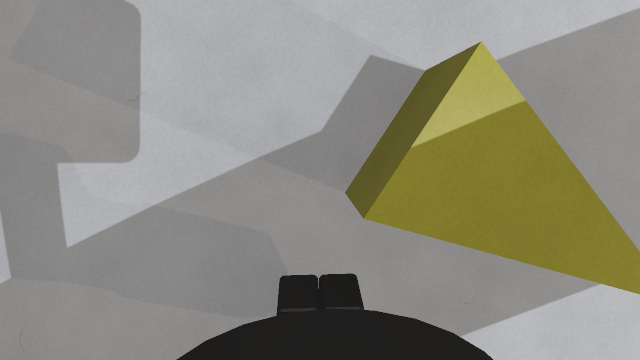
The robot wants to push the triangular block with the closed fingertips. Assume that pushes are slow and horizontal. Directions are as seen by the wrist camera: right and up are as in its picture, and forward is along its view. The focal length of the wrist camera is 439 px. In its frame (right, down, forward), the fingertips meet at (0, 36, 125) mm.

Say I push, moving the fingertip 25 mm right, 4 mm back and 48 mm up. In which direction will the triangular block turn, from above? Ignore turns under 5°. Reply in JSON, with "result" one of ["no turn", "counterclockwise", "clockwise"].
{"result": "clockwise"}

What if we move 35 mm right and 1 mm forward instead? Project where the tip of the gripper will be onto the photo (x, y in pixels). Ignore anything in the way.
(442, 306)

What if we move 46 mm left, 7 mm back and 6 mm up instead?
(148, 295)

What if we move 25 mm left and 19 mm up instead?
(232, 242)

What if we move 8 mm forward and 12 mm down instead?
(318, 340)
